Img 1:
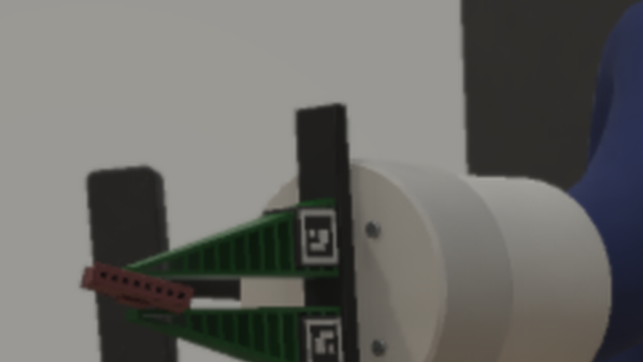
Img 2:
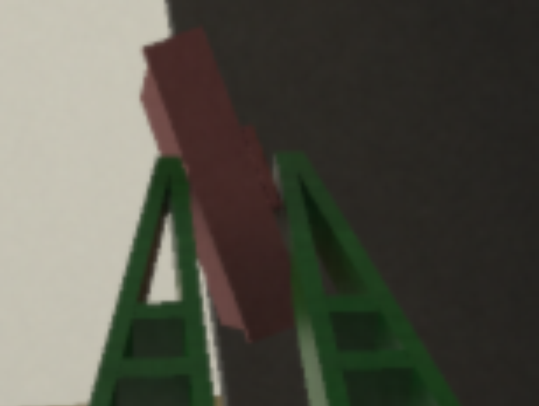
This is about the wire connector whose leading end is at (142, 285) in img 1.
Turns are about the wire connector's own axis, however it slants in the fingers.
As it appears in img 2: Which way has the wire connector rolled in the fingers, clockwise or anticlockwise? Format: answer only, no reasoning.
anticlockwise
